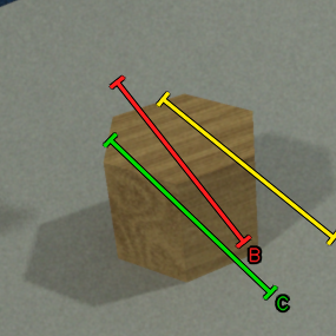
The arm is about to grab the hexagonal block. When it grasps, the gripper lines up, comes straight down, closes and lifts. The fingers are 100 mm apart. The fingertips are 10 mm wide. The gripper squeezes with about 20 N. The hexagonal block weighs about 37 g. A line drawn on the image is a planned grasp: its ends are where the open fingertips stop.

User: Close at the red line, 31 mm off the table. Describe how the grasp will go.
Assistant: It's held firmly, and lifts cleanly.
